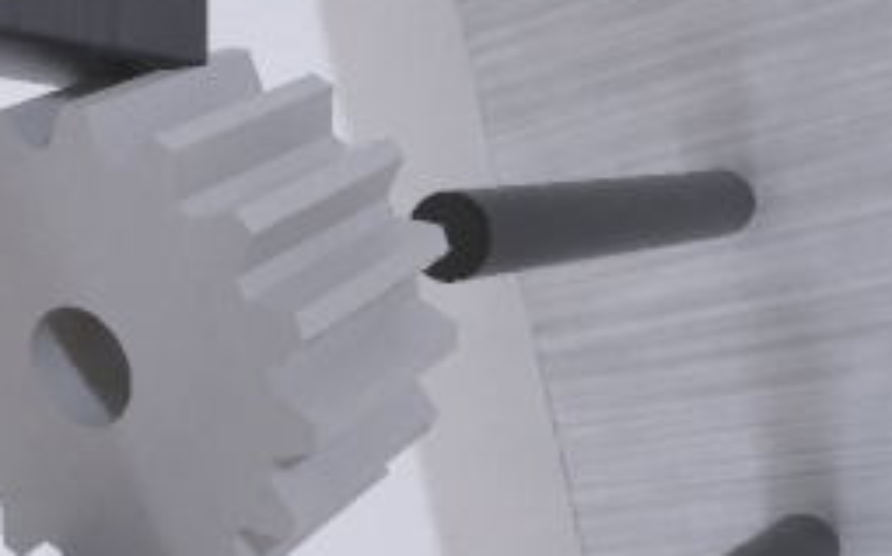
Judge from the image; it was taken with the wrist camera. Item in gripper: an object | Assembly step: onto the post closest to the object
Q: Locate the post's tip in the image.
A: (447, 236)
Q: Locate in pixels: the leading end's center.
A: (236, 282)
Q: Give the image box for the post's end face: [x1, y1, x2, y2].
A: [406, 190, 491, 282]
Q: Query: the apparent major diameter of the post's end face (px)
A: 92 px
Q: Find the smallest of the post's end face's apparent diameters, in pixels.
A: 85 px
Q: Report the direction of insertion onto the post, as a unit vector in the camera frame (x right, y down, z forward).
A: [0.66, -0.07, 0.75]
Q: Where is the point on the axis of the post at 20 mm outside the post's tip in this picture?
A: (296, 255)
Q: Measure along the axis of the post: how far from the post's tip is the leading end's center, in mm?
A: 25 mm
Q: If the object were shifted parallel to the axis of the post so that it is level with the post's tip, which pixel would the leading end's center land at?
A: (429, 255)
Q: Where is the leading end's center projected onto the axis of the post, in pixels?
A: (255, 260)
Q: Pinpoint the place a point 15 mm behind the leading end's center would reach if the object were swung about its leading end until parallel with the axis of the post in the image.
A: (74, 304)
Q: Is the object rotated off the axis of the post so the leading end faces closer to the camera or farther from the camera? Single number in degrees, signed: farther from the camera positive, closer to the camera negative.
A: -2
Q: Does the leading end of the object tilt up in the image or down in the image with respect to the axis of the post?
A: up
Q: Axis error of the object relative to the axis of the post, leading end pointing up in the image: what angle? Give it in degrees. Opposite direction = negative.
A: 13
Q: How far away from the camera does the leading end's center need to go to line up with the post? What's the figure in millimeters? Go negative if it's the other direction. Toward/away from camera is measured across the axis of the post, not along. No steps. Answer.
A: -2
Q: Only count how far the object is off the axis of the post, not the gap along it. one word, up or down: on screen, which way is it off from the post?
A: down
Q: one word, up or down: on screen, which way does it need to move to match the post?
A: up
